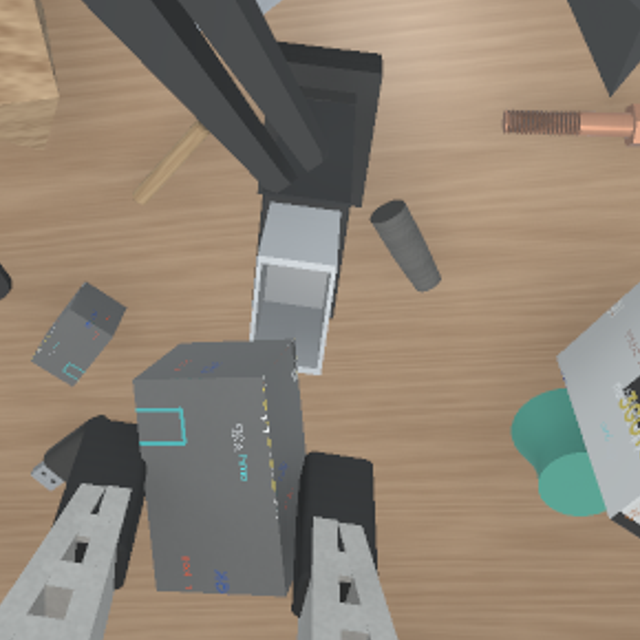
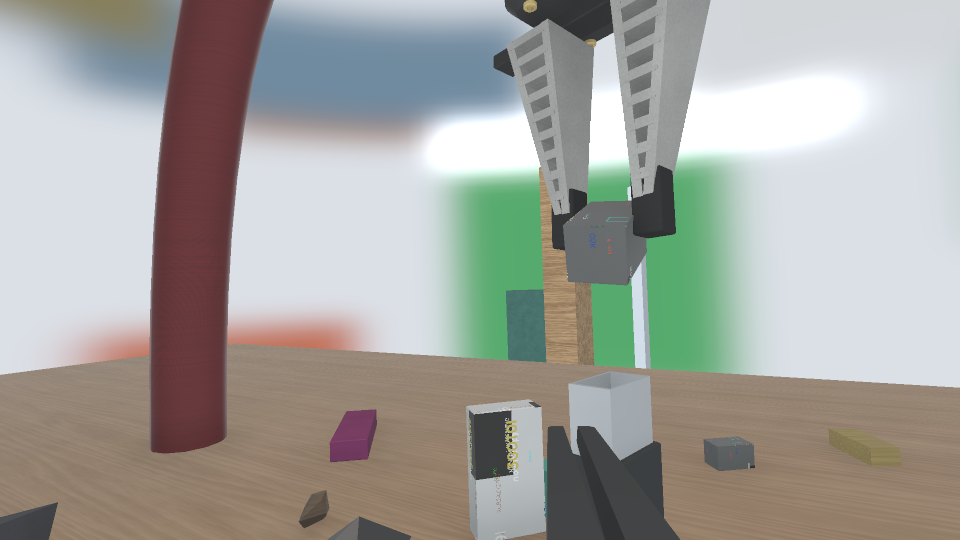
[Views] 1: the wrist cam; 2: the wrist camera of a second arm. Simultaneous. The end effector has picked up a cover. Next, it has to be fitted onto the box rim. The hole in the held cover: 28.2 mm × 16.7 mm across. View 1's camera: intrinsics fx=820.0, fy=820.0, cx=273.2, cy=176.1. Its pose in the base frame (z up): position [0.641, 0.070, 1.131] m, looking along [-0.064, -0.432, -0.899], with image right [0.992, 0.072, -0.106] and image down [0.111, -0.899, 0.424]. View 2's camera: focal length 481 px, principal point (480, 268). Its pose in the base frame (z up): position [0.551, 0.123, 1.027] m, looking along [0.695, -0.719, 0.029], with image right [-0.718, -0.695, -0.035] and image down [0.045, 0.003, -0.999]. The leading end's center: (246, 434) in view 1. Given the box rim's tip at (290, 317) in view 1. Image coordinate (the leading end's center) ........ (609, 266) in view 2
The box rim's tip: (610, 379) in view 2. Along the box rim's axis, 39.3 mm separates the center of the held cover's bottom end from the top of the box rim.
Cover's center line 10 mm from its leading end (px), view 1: (228, 459)
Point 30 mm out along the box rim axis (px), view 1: (274, 418)
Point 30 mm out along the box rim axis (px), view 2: (606, 293)
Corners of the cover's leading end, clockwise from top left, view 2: (594, 251), (646, 252), (627, 285), (567, 282)
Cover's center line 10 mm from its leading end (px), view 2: (607, 238)
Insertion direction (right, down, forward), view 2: [0.03, 1.00, -0.03]
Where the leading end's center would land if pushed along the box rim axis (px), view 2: (614, 383)
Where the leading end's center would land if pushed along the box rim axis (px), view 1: (272, 297)
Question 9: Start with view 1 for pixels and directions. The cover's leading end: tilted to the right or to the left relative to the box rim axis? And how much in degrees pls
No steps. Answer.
11 degrees right
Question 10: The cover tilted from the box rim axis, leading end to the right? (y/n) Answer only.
Yes
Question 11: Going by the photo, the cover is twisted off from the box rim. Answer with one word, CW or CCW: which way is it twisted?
CCW
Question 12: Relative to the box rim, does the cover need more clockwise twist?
Yes.
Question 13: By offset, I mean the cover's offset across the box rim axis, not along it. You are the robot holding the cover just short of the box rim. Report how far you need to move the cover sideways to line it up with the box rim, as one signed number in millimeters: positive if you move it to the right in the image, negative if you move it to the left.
+4.2 mm
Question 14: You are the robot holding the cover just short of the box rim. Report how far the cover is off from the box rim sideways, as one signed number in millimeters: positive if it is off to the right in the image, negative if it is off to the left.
-4.2 mm
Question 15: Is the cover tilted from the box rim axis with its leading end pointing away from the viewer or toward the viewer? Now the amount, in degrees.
19 degrees away
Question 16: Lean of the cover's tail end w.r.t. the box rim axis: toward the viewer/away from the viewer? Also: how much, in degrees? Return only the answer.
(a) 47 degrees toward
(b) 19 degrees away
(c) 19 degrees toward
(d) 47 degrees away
c
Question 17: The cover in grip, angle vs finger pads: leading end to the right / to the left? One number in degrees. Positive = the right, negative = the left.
+14
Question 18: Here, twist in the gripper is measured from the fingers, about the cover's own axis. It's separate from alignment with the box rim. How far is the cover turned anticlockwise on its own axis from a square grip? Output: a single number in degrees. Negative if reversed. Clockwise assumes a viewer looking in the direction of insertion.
+15
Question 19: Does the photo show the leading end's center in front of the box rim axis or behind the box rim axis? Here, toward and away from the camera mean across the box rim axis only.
In front
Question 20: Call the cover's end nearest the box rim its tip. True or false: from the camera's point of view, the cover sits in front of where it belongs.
True
